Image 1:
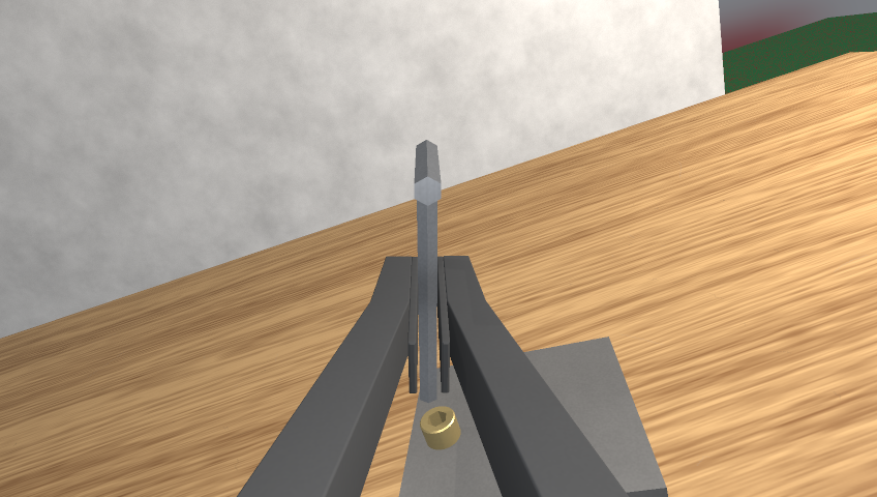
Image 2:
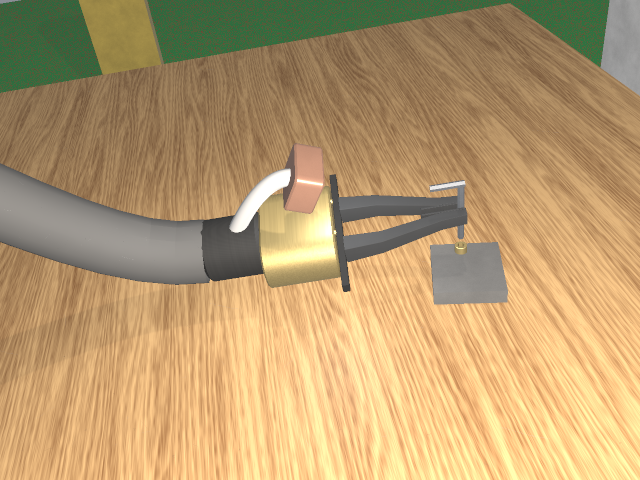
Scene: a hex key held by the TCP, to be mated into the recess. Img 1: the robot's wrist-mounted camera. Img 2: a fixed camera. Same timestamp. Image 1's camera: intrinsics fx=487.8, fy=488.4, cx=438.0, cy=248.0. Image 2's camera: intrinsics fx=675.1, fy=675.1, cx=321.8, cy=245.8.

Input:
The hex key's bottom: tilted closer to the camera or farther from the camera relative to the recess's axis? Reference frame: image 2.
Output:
Farther

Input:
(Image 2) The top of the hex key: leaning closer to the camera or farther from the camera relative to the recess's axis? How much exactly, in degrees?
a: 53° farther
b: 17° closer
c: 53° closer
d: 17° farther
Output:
b

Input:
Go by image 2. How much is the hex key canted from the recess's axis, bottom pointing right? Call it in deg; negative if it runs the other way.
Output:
0

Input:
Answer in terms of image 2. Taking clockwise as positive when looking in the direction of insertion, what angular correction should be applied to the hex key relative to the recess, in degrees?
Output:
7°

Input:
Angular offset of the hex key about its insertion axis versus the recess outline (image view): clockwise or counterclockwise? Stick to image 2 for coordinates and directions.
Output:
counterclockwise
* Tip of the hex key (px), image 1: [428, 397]
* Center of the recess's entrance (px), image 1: [436, 418]
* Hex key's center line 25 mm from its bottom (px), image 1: [427, 326]
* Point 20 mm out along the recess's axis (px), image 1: [416, 365]
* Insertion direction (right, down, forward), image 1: [0.29, 0.88, 0.37]
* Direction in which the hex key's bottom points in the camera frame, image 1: [0.00, 0.90, 0.44]
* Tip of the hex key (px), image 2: [460, 237]
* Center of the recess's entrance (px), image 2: [460, 244]
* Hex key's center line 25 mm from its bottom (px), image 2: [460, 220]
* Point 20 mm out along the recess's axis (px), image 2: [461, 226]
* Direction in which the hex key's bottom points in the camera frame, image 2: [0.16, 0.58, 0.80]
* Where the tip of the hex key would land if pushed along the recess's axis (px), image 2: [460, 244]
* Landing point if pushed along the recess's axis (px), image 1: [436, 418]
